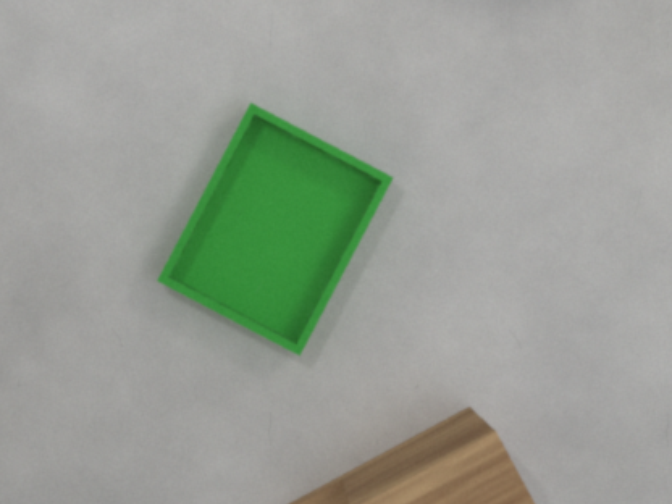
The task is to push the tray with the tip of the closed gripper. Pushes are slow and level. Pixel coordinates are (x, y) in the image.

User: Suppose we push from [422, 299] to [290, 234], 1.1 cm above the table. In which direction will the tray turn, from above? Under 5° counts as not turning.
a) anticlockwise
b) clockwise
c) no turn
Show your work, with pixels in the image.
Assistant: In the image, it goes mostly left.
The center of mass is at [275, 229].
The push's line passes through the center of mass.
Pushing left, through the center of mass, slides it with almost no turn.
Answer: c
